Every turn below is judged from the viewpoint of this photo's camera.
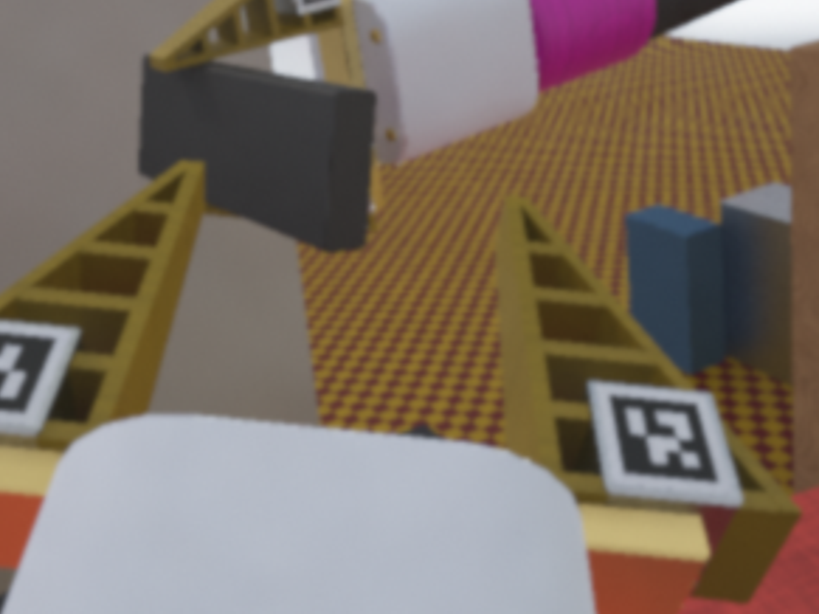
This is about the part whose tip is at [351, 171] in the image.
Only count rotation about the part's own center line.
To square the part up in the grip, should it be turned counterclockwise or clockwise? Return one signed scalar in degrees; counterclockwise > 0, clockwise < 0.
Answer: 15.7
